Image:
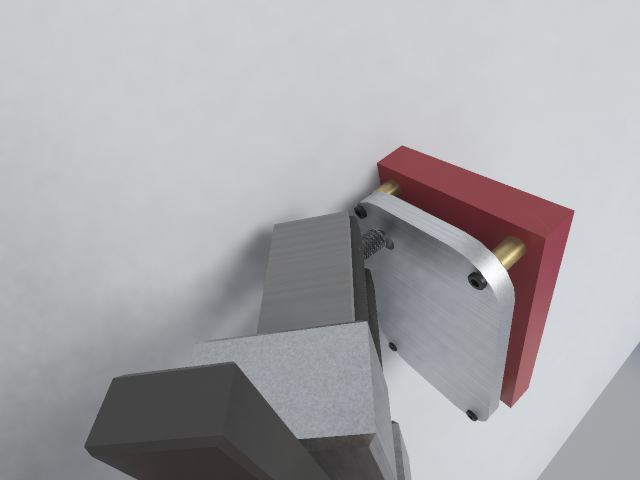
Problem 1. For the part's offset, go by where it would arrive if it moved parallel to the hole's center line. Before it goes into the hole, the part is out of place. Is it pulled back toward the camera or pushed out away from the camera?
Pulled back
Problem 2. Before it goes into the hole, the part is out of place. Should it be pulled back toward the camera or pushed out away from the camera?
Pushed out
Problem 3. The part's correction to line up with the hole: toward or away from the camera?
Away
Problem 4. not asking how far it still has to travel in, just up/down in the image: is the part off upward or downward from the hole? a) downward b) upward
b
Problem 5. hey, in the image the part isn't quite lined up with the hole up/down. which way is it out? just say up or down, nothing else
up
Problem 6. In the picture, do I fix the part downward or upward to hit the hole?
Fix it downward in the picture.
